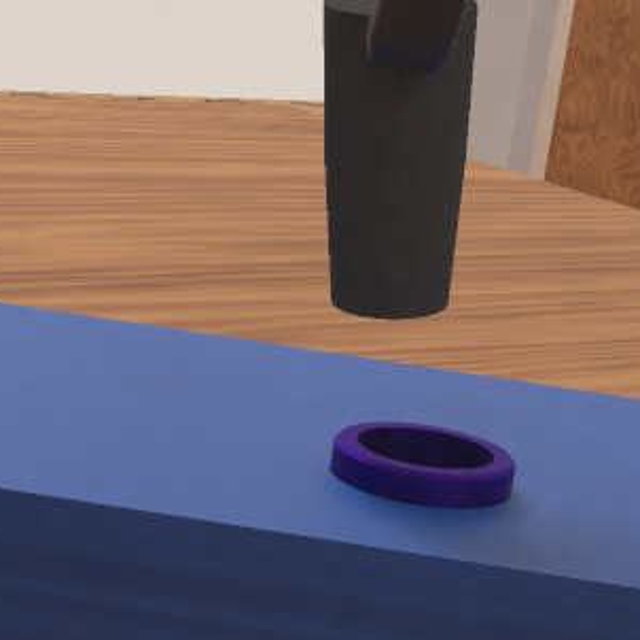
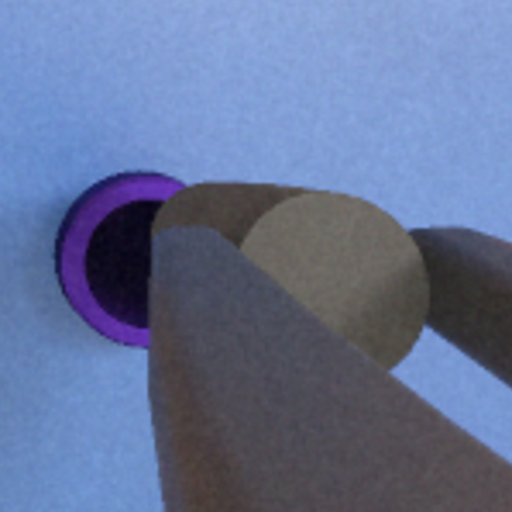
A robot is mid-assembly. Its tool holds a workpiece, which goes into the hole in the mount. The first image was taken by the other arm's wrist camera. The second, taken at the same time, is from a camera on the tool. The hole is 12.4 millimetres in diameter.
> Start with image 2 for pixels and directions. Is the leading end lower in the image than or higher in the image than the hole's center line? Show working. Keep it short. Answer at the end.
Leading end at (211, 243), hole at (149, 263)
Gap along the axis ≈ 12.5 mm
Pushed straight in, it lands at (160, 210)
Its miss has a component of 53.4 px toward the top of the picture
Scale that way ≈ 10.55 px/mm
Offset = 53.4 / 10.55 = 5.1 mm
Answer: higher
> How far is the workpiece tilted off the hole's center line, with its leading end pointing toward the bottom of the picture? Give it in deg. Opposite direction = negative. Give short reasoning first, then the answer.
Leading end at (211, 243)
20 mm back along its center line: (299, 276)
If it were straight, that would be at (321, 312)
The difference has a component of 35.4 px toward the top of the picture
At about 14.06 px/mm, that's 35.4 / 14.06 = 2.5 mm
Its rear end leans asin(2.5 / 20) = 7° that way, so its leading end points toward the bottom of the picture
Answer: 7
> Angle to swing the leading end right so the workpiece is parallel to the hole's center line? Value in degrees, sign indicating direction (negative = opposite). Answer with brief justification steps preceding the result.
Leading end at (211, 243)
20 mm back along its center line: (299, 276)
If it were straight, that would be at (321, 312)
The difference has a component of 21.0 px left
At about 14.04 px/mm, that's 21.0 / 14.04 = 1.5 mm
Its rear end leans asin(1.5 / 20) = 4° that way, so its leading end points right
Answer: -4
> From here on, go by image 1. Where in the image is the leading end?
(389, 301)
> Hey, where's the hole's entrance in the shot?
(425, 447)
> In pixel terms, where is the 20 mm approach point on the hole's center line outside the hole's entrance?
(461, 225)
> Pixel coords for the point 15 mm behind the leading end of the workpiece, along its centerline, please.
(395, 130)
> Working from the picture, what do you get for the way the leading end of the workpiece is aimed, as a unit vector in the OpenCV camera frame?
[0.00, 0.90, 0.43]
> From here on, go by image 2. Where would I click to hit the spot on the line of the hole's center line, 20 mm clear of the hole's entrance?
(235, 329)
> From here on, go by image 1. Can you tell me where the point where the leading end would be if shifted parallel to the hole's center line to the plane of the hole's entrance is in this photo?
(368, 438)
